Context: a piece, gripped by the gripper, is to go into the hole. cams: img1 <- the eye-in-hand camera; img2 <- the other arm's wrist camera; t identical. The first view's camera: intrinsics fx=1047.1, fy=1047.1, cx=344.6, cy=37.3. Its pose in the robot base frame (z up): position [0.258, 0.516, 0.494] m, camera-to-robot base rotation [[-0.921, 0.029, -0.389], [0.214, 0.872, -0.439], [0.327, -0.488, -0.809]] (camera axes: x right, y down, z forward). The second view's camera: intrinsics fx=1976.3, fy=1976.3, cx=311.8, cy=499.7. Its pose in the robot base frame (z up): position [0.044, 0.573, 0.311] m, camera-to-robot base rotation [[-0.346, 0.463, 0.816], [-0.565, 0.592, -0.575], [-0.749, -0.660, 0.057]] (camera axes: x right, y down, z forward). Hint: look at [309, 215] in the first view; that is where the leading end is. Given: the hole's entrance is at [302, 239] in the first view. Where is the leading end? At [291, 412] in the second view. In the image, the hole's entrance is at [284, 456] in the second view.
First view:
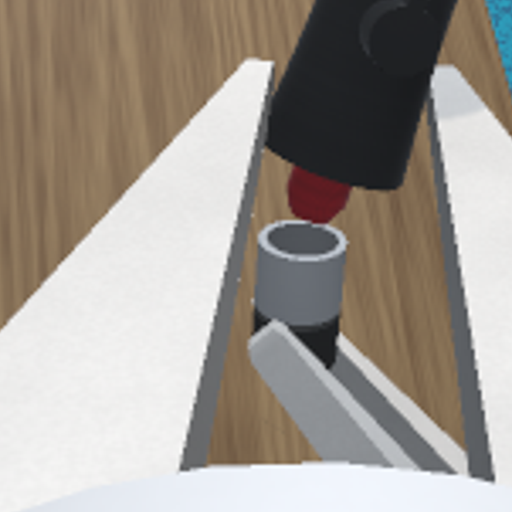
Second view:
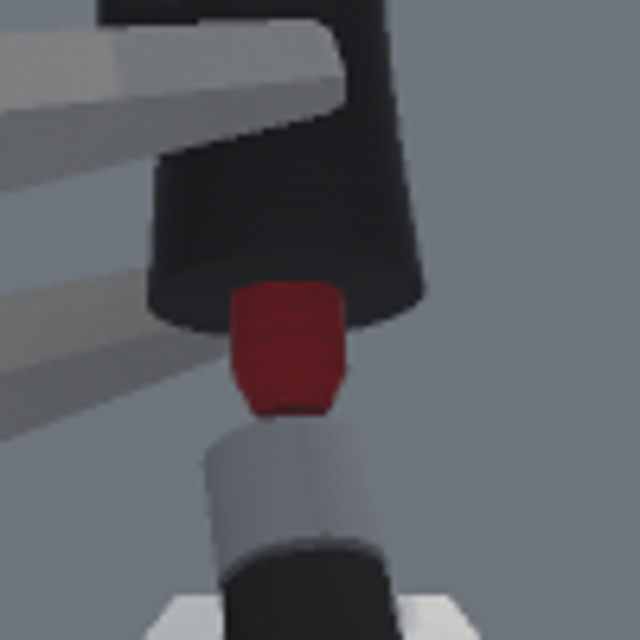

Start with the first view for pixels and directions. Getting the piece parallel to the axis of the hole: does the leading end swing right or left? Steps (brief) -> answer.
Leading end at [309, 215]
30 mm back along its center line: [366, 56]
If it were straight, that would be at [322, 51]
The difference has a component of 44.7 px right
At about 5.92 px/mm, that's 44.7 / 5.92 = 7.6 mm
Its back end leans asin(7.6 / 30) = 15° that way, so its leading end points left
Final answer: right
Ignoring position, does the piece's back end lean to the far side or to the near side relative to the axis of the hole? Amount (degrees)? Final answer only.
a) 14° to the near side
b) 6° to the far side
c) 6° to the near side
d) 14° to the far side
b
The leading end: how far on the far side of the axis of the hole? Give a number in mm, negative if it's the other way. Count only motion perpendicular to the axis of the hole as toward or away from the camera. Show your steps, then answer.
The first view: leading end at [309, 215], hole at [302, 239]
The second view: leading end at [291, 412], hole at [284, 456]
Let g be the gap along the axis, d the offset away from the first view's camera, and s the offset to the right in the first view
s ≈ 0.7 mm
In the first view it looks 4.3 mm out along the axis: 0.89 g + 0.45 d = 4.3
In the second view it looks 1.3 mm across the axis (right is positive): 1.0 d + 0.02 s = 1.3
Solving: g = 4.2 mm, d = 1.3 mm
Final answer: +1.3
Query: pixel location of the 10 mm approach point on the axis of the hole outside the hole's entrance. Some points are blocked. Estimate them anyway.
[307, 186]
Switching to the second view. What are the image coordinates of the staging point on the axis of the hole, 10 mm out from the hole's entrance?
[270, 365]
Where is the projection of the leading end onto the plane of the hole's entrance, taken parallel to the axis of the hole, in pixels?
[297, 450]
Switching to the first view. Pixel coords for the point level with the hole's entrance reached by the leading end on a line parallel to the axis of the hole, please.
[307, 236]
